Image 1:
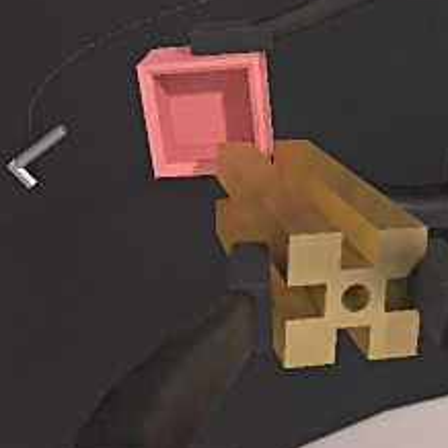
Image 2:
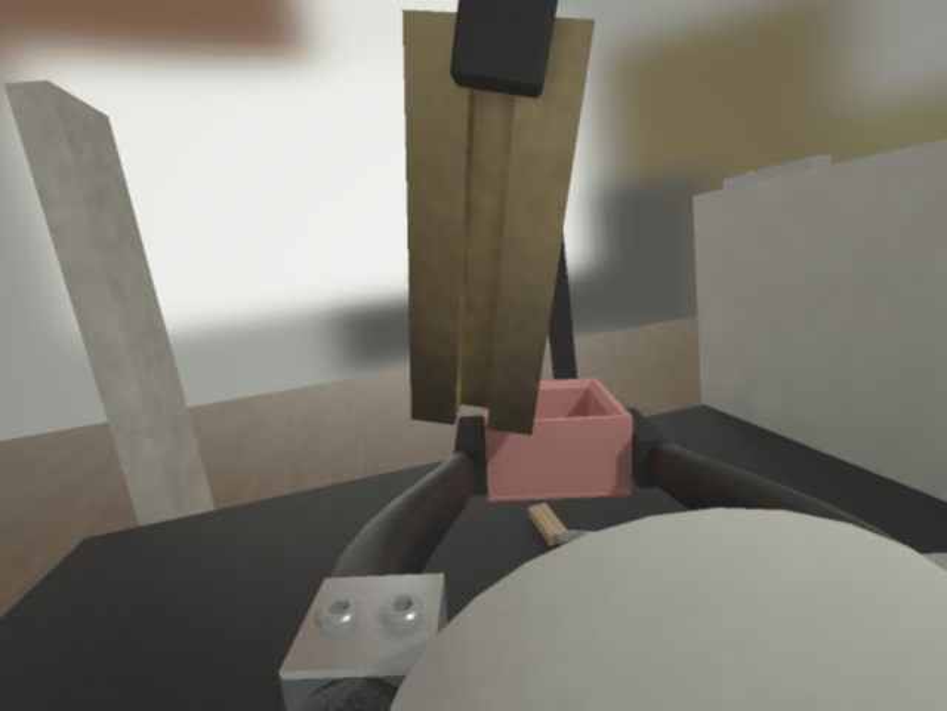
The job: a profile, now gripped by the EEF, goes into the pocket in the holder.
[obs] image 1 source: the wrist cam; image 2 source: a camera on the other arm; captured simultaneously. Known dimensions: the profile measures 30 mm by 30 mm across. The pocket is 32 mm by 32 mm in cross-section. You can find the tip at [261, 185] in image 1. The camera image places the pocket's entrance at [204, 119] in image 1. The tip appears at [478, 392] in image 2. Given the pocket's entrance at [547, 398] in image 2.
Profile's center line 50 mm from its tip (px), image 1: [307, 241]
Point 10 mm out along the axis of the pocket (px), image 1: [199, 130]
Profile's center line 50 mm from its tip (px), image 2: [491, 205]
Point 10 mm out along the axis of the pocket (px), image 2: [547, 366]
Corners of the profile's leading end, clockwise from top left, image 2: [435, 356], [535, 368], [532, 435], [411, 419]
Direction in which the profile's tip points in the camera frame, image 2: [-0.05, 0.85, 0.53]
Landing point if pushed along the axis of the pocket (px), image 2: [480, 421]
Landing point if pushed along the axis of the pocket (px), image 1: [263, 175]

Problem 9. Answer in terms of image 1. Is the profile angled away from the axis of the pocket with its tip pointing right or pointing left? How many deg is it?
Left, 15°

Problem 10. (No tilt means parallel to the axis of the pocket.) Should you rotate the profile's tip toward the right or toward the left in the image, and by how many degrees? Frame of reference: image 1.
Toward the right, 15°

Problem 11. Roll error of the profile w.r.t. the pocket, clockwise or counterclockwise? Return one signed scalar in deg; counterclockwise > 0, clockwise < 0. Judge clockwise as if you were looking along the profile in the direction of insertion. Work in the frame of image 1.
-7

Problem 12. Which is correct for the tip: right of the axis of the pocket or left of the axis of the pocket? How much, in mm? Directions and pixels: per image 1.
Right, 24.5 mm

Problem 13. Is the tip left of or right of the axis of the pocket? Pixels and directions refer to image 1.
Right

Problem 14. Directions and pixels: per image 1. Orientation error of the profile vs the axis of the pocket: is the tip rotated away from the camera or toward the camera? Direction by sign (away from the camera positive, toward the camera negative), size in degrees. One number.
13

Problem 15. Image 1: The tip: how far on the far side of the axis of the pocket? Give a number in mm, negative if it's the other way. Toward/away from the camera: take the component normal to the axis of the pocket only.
12.6

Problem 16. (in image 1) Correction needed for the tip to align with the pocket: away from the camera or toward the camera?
Toward

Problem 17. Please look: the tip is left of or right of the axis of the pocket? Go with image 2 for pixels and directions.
Left

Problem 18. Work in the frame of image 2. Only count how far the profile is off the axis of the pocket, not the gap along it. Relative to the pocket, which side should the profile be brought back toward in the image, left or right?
Right
